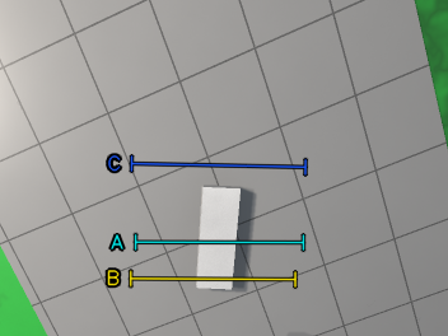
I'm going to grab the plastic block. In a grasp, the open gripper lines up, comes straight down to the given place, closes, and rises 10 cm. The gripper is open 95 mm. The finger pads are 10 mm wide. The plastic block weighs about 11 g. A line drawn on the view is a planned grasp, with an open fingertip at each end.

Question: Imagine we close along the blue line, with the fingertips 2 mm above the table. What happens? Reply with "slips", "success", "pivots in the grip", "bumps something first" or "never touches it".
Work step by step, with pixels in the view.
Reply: Open fingertips: (131, 163) and (305, 167)
Way in: clear.
Between the pads: nothing. They close 6 mm to the side of it.
Answer: never touches it
